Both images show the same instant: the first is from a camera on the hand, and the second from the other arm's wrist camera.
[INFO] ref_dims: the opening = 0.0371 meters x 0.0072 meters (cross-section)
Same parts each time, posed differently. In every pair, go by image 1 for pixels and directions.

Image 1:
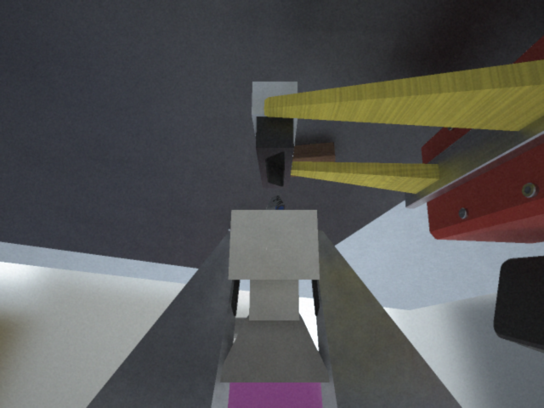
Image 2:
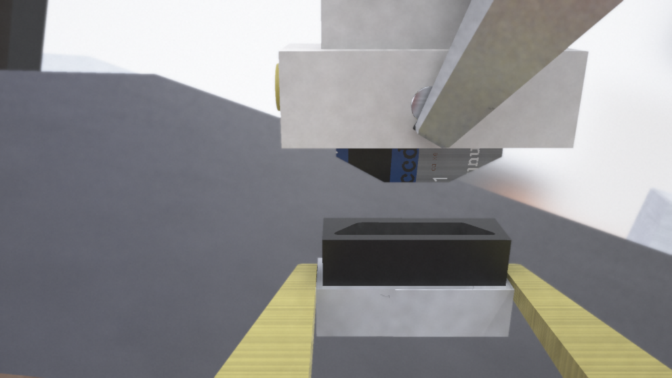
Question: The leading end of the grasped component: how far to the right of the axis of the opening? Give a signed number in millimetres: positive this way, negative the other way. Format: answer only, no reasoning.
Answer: 0

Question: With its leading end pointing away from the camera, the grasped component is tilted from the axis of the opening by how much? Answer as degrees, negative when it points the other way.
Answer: 0

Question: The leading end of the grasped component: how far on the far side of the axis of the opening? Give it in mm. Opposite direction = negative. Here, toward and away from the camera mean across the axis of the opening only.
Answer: 0

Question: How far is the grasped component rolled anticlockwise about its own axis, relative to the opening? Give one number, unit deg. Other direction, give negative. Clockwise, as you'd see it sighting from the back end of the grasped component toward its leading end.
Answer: 0

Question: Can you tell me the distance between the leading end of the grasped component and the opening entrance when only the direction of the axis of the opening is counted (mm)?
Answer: 12

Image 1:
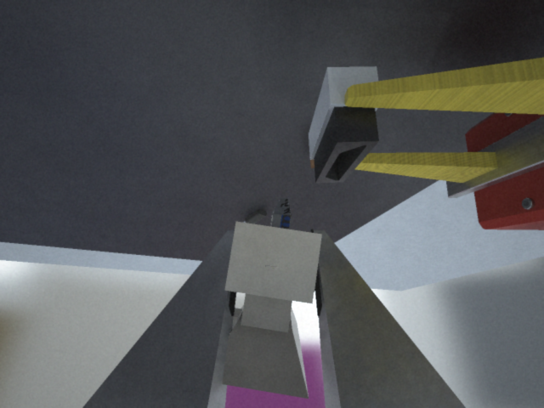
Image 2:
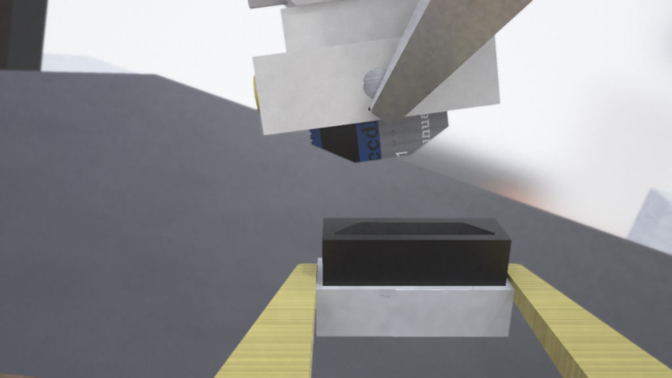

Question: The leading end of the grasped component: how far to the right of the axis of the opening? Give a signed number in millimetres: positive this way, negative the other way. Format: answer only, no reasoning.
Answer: -22

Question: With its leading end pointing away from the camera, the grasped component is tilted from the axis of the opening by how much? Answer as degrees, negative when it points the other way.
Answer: -6

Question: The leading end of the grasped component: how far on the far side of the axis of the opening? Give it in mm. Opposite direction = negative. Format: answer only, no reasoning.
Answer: 2

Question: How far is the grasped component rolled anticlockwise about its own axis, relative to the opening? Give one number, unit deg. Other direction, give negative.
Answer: 2

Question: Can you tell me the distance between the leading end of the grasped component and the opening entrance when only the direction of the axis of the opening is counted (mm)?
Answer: 11

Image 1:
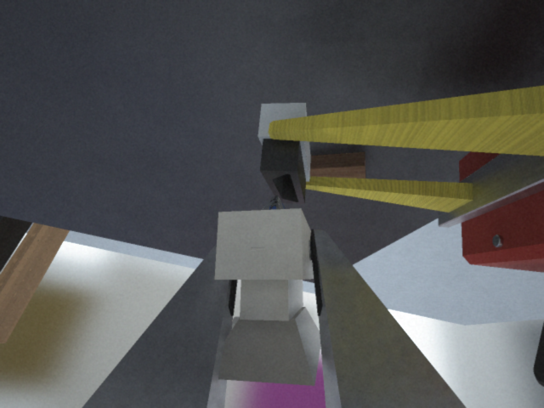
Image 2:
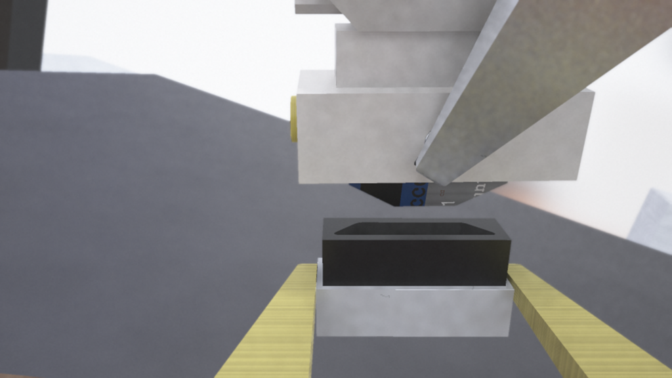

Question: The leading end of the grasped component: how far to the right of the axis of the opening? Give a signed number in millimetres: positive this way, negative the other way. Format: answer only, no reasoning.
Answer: -3

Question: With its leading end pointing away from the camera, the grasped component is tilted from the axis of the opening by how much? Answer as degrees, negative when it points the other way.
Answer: 1

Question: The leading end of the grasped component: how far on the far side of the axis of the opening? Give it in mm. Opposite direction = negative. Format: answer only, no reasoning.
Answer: -2

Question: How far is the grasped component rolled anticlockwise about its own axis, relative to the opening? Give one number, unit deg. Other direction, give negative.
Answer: 2

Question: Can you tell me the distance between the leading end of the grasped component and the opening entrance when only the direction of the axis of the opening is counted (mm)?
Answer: 5

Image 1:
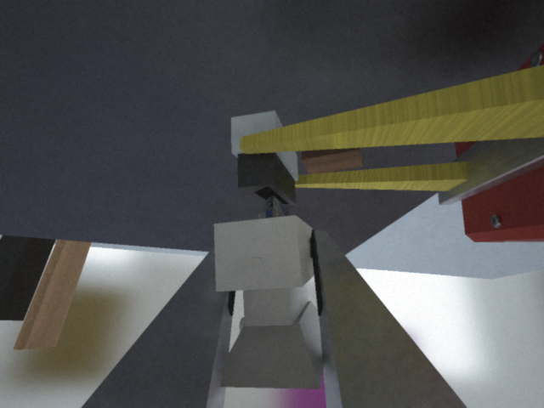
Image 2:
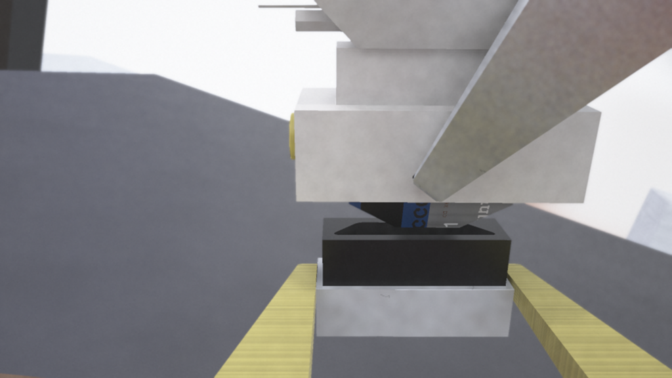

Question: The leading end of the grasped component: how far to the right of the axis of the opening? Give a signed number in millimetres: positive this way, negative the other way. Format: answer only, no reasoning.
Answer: 1

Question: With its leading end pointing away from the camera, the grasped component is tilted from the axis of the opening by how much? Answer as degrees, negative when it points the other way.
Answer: 1

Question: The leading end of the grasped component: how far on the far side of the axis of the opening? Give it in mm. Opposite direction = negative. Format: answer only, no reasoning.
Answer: -3

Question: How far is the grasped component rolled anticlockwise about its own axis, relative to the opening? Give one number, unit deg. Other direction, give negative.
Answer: 0

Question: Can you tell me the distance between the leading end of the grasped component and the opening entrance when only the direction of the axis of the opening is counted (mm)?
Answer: 2

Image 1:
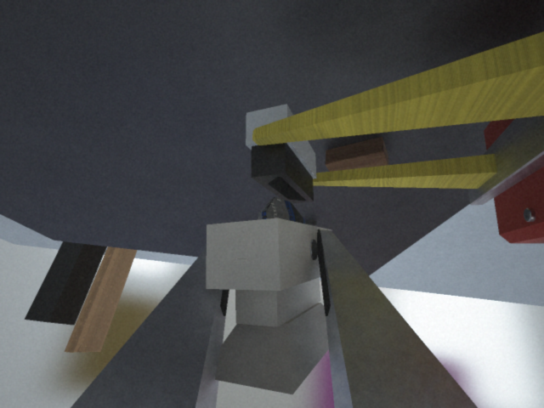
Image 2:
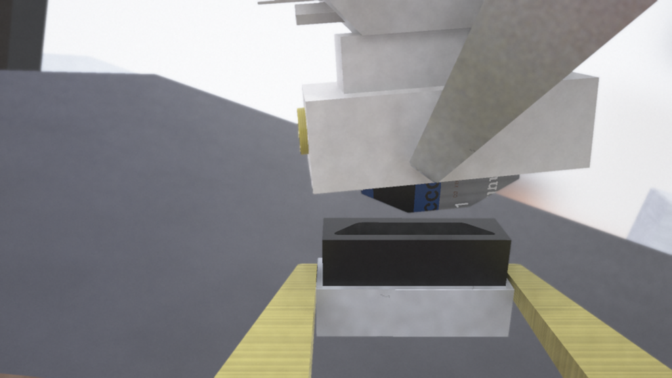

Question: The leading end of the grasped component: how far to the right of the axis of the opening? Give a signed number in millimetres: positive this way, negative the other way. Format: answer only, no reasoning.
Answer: -3

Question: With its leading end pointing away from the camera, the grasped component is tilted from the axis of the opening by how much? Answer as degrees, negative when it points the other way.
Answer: -4

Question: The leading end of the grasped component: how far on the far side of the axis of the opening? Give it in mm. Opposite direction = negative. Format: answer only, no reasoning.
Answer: -5

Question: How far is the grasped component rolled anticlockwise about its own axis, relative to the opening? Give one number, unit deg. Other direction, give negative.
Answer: 5

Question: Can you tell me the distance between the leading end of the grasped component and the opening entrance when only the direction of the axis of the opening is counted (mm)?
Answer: 5
